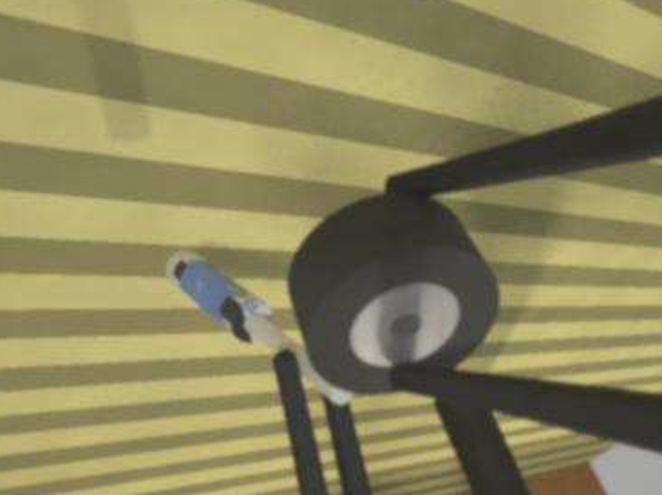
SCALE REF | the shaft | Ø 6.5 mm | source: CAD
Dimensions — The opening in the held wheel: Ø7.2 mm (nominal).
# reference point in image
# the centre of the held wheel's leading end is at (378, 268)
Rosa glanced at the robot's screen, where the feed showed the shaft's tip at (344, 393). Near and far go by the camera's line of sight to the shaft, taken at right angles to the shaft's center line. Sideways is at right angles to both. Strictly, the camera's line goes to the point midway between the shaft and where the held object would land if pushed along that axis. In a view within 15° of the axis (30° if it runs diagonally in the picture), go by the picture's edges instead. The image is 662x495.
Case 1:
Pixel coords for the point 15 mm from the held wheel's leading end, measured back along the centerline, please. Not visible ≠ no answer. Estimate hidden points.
(399, 313)
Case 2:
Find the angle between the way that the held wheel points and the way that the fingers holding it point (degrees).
43°
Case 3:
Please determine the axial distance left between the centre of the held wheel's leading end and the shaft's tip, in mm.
12 mm
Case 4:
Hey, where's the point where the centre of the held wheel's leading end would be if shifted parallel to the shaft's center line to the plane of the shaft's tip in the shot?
(353, 256)
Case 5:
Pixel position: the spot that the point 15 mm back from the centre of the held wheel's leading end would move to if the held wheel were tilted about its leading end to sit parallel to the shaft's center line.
(415, 284)
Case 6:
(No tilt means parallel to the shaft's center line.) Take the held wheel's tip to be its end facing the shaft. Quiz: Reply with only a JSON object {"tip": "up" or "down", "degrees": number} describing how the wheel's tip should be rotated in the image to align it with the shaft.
{"tip": "down", "degrees": 27}
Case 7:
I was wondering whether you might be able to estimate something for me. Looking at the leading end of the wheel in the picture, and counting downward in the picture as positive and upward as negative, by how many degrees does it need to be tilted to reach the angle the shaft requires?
+27°
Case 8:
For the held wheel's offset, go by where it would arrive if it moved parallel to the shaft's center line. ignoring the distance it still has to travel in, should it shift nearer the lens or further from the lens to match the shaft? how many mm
further from the lens, 19 mm
